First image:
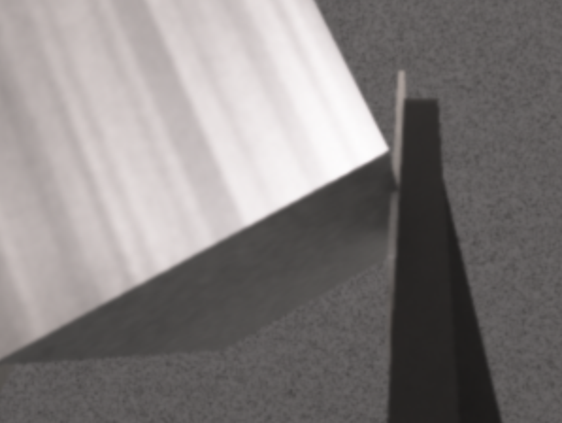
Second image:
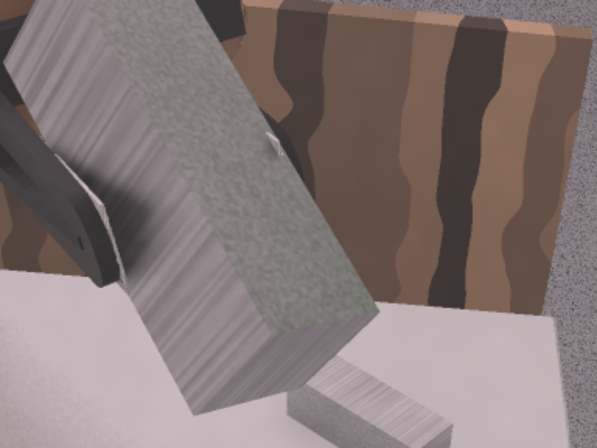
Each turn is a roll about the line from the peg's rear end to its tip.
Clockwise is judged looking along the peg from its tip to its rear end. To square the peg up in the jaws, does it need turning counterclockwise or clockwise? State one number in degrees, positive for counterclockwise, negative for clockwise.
28
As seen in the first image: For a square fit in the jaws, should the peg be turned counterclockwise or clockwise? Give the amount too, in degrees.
clockwise, 28°
